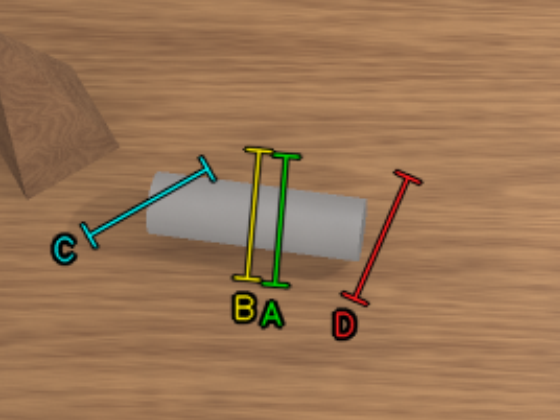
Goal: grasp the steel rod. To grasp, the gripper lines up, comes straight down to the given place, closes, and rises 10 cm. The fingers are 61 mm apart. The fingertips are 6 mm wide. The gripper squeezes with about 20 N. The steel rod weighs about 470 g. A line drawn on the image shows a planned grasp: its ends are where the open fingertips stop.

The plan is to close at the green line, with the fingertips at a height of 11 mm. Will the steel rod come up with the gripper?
Yes.
